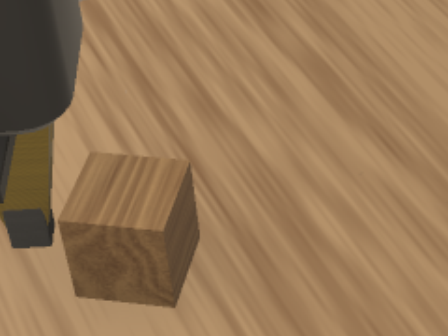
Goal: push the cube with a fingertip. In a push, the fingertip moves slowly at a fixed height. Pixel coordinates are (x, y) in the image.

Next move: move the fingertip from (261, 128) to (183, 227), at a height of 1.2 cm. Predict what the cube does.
It slides, and turns clockwise by about 20° (seen from above).
